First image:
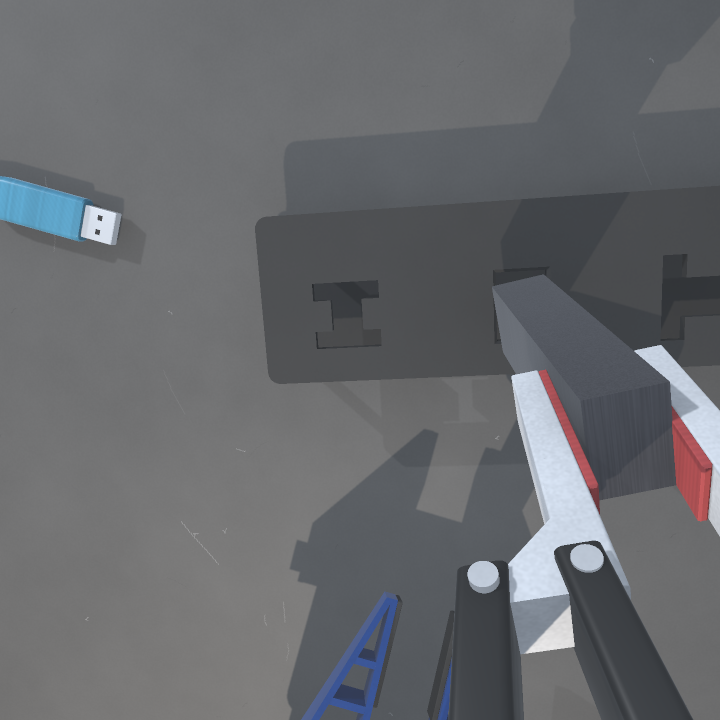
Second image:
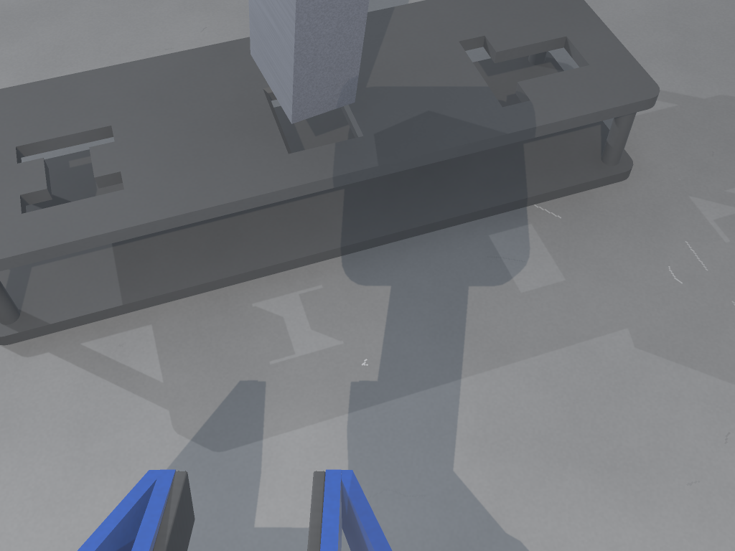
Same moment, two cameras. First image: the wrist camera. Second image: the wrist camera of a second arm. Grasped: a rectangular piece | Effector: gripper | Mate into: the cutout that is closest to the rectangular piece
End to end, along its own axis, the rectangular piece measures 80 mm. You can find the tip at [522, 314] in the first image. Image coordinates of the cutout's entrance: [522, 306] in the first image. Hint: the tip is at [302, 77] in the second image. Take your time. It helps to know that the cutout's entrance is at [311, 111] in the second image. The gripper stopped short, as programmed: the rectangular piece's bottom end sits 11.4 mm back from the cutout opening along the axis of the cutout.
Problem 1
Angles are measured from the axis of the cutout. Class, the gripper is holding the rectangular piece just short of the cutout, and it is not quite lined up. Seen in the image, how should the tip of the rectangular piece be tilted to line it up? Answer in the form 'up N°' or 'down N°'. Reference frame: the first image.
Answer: down 11°

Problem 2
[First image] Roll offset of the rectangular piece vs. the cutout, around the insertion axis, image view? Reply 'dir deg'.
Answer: ccw 10

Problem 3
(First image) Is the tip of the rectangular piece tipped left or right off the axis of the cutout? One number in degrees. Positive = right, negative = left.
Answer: -4

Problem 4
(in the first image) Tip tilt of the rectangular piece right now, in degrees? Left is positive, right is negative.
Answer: +4°

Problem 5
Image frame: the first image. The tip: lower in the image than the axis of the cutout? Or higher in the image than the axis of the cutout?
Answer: lower

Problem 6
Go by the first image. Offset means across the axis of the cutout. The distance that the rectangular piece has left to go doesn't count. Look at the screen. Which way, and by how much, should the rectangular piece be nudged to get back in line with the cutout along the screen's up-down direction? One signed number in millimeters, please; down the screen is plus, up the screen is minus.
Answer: -1 mm
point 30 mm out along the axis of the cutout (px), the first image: [541, 316]
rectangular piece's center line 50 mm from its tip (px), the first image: [576, 379]
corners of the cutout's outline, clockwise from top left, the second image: [267, 90], [330, 76], [358, 134], [291, 150]
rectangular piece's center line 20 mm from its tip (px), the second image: [305, 10]
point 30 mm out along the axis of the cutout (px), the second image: [302, 0]
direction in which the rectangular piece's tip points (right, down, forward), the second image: [-0.11, 0.47, 0.88]
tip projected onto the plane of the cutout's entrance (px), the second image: [305, 116]
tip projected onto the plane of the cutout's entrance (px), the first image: [516, 310]
